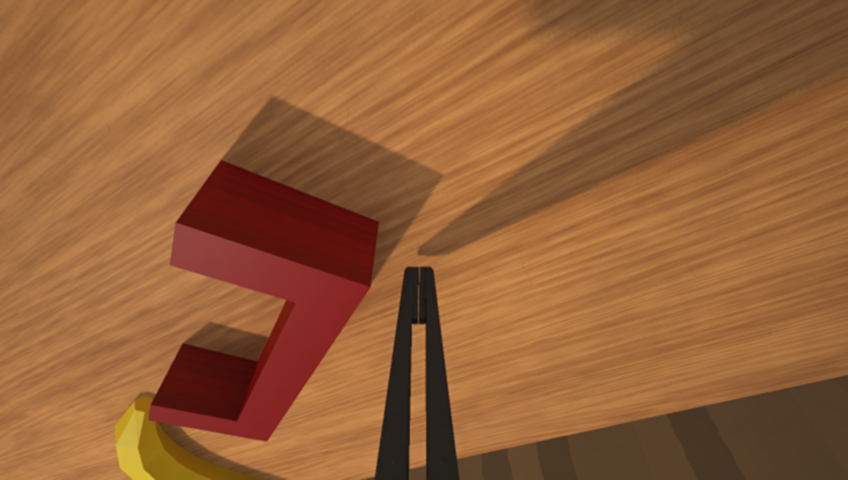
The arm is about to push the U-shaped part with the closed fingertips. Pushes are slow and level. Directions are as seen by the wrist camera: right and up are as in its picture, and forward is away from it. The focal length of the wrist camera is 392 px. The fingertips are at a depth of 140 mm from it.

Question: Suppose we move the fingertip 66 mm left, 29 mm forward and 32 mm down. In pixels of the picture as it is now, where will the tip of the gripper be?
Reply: (265, 338)

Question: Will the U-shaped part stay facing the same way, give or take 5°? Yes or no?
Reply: Yes

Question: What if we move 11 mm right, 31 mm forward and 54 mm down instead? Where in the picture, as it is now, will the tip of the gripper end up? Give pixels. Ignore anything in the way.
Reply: (445, 388)

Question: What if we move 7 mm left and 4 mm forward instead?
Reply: (400, 268)
